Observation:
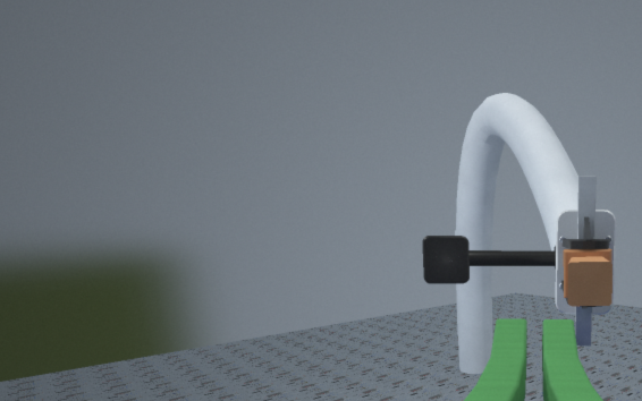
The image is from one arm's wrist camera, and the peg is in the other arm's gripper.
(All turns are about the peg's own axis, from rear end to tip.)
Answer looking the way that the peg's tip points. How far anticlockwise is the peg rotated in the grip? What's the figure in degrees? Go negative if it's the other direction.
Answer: -1
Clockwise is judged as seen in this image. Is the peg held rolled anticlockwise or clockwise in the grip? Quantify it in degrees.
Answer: Anticlockwise, 1°
